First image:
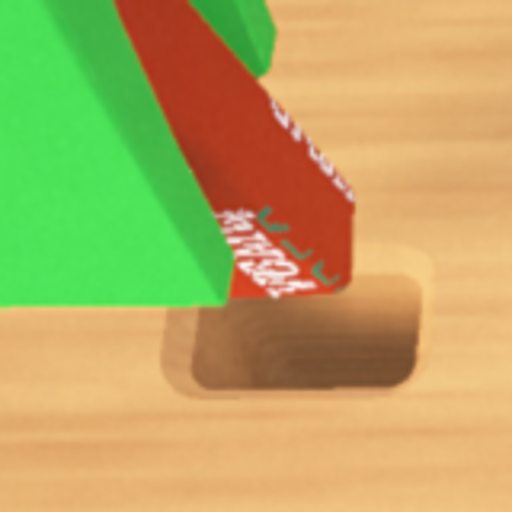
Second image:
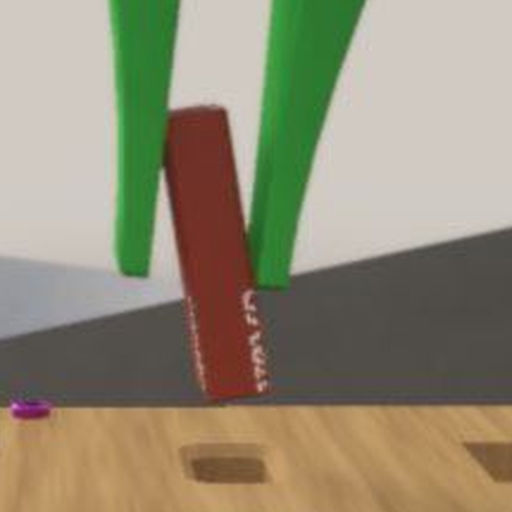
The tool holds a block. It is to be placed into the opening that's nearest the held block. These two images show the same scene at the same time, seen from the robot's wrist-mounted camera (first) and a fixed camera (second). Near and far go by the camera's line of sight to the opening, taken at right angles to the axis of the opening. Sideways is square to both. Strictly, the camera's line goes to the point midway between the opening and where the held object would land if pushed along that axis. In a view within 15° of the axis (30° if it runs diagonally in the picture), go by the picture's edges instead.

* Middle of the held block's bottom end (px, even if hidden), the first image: [246, 242]
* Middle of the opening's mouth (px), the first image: [299, 320]
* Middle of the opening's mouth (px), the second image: [232, 462]
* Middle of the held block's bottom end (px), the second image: [234, 387]
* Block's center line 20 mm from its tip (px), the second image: [211, 244]
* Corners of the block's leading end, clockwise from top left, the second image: [200, 381], [256, 372], [270, 393], [210, 403]
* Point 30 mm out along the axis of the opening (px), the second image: [237, 248]
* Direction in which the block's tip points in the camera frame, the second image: [0.16, 0.96, 0.21]
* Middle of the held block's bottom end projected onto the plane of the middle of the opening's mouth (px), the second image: [232, 463]
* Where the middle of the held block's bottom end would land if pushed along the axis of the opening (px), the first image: [302, 320]

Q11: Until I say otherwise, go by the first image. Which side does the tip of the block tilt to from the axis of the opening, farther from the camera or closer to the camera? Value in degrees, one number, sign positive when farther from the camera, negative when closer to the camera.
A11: 7

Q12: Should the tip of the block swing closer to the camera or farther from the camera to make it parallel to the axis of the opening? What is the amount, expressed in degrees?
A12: 7 deg closer

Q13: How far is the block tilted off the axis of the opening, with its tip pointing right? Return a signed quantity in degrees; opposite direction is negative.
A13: 7

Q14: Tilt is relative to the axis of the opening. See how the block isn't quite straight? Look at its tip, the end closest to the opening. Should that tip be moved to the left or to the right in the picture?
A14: Left

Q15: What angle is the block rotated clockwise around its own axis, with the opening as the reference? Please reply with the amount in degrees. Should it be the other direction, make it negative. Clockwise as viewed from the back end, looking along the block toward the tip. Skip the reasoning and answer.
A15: 0
